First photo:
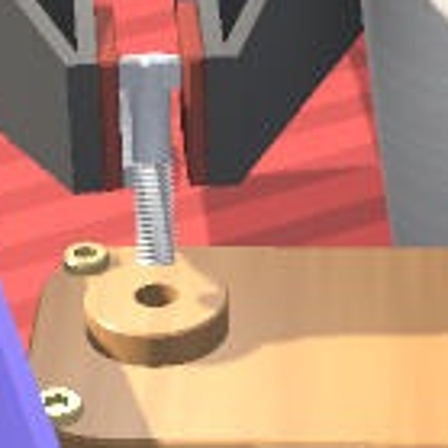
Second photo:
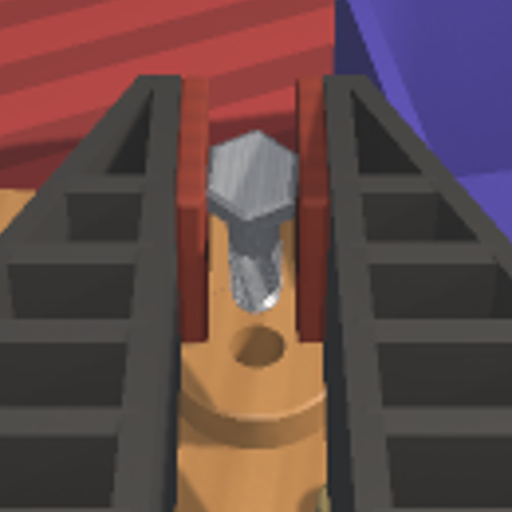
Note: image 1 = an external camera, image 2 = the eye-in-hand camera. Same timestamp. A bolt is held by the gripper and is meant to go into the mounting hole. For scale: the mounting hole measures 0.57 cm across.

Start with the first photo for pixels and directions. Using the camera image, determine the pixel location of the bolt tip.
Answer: [156, 262]
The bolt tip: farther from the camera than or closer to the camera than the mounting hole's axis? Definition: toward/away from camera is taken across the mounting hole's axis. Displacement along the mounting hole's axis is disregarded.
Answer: Closer
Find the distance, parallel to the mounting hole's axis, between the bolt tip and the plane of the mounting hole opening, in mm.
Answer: 6.0 mm
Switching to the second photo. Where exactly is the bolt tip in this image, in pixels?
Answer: [256, 291]
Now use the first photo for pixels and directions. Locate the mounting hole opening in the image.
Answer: [156, 295]
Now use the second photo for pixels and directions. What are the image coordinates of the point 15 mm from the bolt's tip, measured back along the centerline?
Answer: [253, 224]
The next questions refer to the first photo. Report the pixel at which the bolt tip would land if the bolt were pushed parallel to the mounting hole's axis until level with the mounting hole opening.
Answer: [157, 303]
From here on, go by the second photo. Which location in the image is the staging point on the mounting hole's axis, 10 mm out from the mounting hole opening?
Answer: [257, 276]
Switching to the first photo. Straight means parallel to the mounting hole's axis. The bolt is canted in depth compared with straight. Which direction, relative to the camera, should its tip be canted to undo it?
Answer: Away from the camera
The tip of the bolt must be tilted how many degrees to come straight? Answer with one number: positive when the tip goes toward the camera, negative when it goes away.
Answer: -19.8°
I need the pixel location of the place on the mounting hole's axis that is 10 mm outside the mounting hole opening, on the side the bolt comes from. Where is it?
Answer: [153, 226]
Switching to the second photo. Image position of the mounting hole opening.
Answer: [257, 346]
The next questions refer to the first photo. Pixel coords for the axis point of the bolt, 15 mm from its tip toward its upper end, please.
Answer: [152, 141]
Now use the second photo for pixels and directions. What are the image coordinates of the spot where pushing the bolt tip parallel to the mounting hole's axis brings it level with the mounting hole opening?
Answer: [256, 331]
